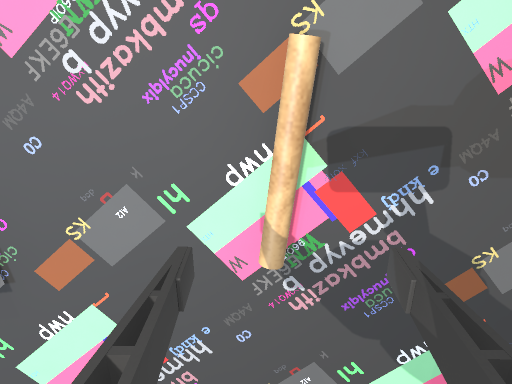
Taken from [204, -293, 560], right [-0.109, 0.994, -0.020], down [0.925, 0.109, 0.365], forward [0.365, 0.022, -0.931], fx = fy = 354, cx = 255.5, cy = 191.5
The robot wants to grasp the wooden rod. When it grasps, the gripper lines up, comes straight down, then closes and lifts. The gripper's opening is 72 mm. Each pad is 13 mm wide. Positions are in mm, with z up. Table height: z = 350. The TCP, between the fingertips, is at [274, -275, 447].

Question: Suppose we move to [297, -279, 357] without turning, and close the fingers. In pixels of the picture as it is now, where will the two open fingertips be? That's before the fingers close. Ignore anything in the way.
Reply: [211, 213] and [325, 214]

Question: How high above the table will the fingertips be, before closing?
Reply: 7 mm

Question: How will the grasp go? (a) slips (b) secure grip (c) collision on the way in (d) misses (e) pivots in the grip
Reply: b

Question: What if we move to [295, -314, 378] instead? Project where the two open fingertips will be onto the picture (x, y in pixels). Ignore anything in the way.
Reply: [145, 218] and [271, 218]

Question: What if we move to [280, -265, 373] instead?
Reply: [232, 201] and [359, 201]

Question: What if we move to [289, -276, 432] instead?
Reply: [194, 270] and [364, 271]

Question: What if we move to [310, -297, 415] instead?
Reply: [157, 282] and [304, 283]

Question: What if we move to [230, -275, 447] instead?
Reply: [199, 146] and [421, 146]

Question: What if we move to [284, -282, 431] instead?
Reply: [182, 258] and [353, 259]

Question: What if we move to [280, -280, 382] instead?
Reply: [204, 204] and [336, 204]

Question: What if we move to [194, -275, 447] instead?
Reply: [205, 26] and [455, 24]
